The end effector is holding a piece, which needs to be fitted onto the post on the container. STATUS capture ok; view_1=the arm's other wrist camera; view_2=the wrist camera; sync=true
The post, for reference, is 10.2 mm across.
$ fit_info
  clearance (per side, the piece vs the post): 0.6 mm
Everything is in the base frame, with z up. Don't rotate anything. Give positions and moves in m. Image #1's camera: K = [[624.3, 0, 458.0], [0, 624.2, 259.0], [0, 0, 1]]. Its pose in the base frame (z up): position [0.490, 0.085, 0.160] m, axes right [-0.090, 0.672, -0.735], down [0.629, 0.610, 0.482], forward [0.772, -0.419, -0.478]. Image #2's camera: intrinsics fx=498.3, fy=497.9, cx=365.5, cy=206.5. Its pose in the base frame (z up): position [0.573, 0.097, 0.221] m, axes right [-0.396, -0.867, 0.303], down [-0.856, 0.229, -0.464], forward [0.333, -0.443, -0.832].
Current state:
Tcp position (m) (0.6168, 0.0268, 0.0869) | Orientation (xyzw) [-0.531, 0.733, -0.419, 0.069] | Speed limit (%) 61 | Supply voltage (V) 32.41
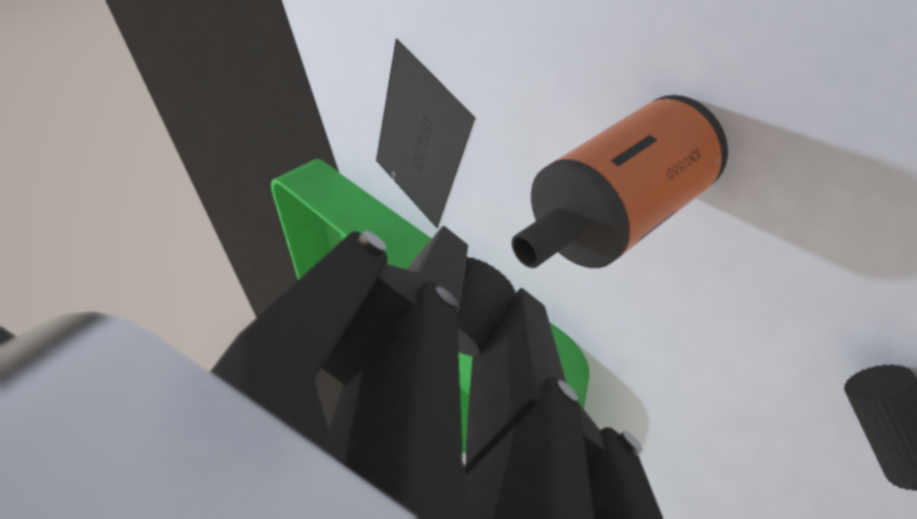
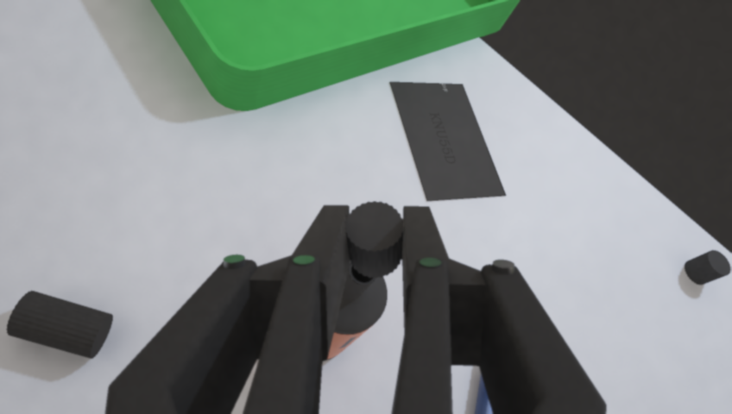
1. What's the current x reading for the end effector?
0.6168 m
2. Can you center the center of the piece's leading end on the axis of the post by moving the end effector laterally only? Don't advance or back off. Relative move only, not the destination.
(-0.0006, 0.0003, 0.0000)
